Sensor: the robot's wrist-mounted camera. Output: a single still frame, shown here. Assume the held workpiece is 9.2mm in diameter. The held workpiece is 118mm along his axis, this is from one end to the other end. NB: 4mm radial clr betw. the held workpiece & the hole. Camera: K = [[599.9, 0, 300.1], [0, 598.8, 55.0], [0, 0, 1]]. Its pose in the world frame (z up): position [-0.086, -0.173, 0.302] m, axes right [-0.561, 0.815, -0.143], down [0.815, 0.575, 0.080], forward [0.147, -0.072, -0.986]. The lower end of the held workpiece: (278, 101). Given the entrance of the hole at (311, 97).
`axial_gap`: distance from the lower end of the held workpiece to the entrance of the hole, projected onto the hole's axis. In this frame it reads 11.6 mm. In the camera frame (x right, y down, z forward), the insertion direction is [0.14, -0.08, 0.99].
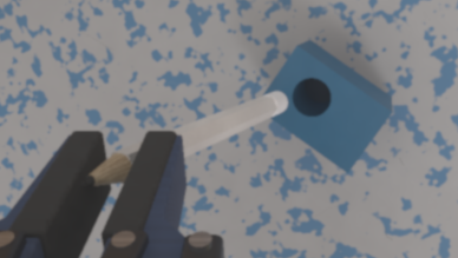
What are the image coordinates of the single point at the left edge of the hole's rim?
(292, 97)
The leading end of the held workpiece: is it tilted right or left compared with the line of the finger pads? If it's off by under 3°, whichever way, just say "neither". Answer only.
Right
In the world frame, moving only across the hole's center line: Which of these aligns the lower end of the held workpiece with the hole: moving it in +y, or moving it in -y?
+y
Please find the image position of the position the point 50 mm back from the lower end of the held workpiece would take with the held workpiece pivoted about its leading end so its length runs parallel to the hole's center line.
(251, 124)
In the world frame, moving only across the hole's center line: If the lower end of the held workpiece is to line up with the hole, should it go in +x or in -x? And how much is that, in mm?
-x, 7.4 mm
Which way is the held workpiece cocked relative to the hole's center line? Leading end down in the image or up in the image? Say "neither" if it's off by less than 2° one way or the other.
neither
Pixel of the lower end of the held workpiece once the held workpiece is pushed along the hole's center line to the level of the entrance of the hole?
(283, 97)
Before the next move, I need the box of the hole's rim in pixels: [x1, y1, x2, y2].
[292, 77, 331, 116]
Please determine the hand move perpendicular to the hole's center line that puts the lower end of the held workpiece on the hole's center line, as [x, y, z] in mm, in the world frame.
[-7.4, 10.1, 0.0]
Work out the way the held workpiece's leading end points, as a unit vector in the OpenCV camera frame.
[0.37, -0.10, 0.93]
